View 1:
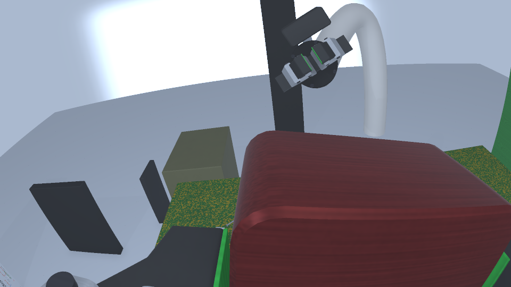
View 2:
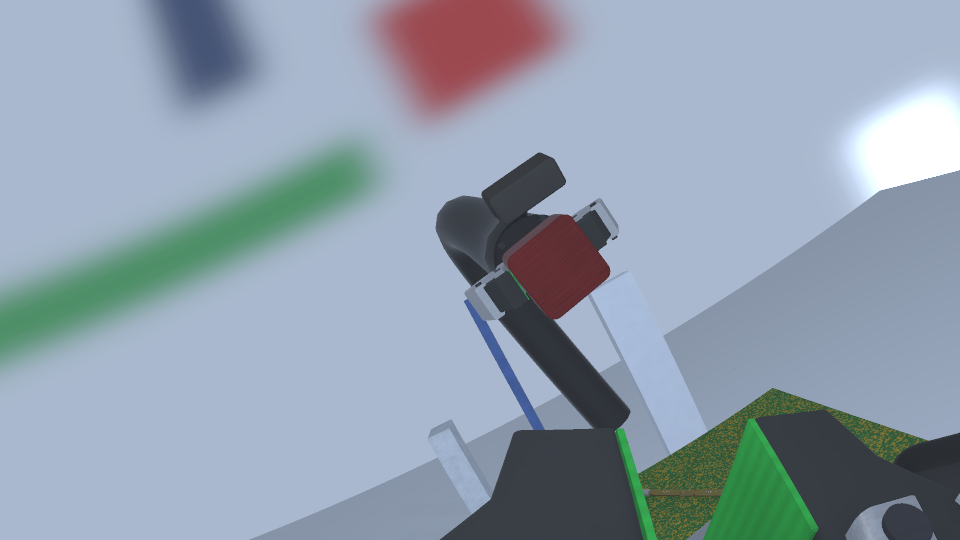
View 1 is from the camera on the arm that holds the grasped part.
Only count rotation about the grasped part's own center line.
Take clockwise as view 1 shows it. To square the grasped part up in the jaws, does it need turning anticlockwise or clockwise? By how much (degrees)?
4° anticlockwise
